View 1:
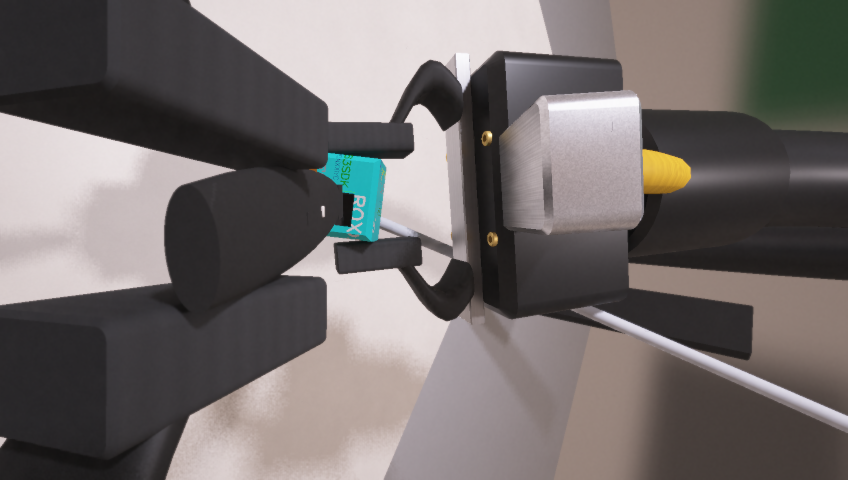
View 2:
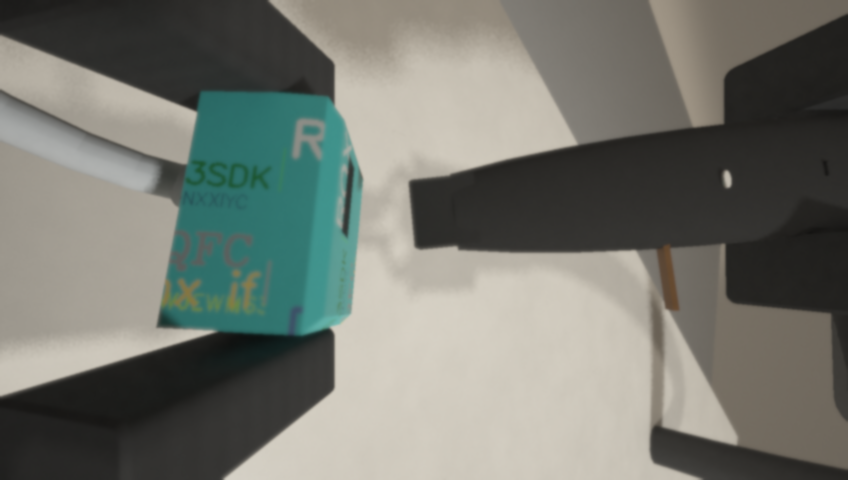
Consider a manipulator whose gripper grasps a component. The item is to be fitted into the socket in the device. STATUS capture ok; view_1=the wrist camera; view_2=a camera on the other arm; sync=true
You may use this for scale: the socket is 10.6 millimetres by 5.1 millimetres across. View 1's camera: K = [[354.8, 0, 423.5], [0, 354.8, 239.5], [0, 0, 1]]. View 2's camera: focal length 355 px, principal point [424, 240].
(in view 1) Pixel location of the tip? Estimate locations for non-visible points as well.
[336, 200]
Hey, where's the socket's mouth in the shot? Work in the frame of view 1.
[344, 209]
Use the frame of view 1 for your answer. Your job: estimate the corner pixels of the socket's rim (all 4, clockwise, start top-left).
[338, 192], [354, 193], [350, 227], [335, 225]
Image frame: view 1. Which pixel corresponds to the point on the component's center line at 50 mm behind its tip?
[287, 217]
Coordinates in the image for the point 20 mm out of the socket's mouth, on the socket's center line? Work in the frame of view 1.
[326, 203]
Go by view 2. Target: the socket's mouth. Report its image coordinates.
[348, 197]
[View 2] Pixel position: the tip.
[412, 216]
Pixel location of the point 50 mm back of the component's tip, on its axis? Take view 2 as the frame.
[796, 175]
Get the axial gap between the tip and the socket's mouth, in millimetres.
9 mm
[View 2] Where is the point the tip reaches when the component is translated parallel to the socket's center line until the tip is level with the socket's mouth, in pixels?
[347, 212]
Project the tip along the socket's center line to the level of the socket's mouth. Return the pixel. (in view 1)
[344, 203]
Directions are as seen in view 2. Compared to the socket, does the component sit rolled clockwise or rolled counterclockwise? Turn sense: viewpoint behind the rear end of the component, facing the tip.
Counterclockwise
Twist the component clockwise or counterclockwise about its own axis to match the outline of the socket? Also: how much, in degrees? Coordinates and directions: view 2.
Clockwise, 6 deg
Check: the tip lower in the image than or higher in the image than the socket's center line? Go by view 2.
Lower
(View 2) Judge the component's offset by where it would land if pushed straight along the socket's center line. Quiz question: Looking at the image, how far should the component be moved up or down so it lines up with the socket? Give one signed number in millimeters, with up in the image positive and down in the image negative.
+2 mm
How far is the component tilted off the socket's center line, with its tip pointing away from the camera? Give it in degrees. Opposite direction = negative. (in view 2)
5
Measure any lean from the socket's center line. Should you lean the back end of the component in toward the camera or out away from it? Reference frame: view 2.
away
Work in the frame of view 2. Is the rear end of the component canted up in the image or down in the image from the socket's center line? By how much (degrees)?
Up, 10 deg
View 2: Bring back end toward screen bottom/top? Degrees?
Toward screen bottom, 10°
